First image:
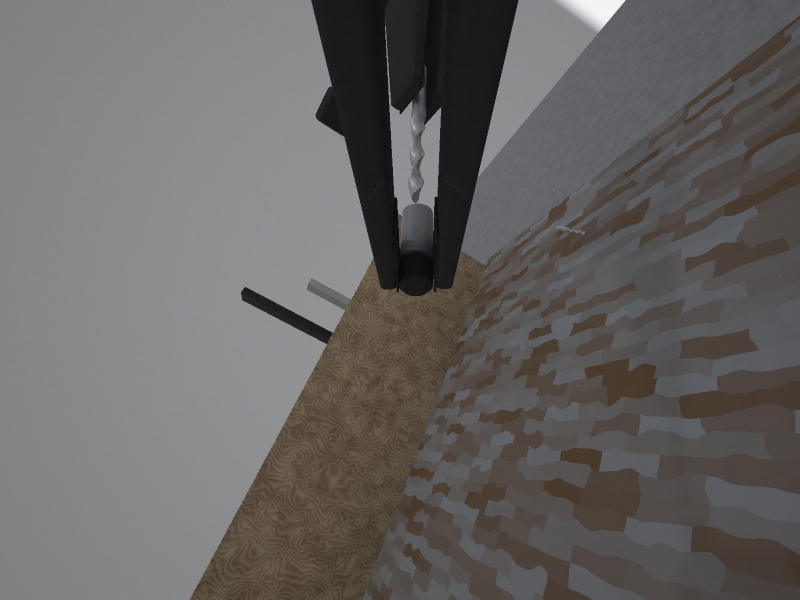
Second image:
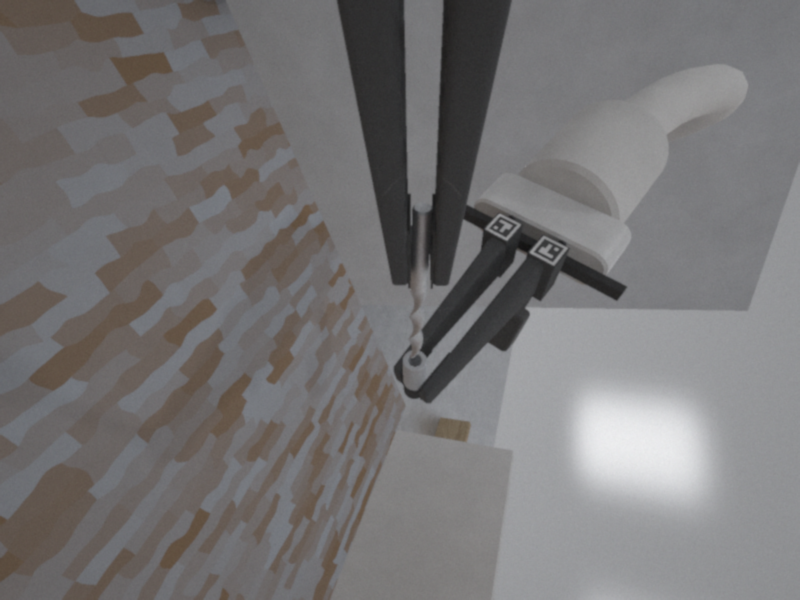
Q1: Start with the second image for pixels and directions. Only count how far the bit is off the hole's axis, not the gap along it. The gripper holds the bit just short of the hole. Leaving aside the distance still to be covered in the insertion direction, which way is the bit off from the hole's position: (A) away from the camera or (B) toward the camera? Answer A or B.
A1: B

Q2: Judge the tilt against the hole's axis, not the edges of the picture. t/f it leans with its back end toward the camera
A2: false
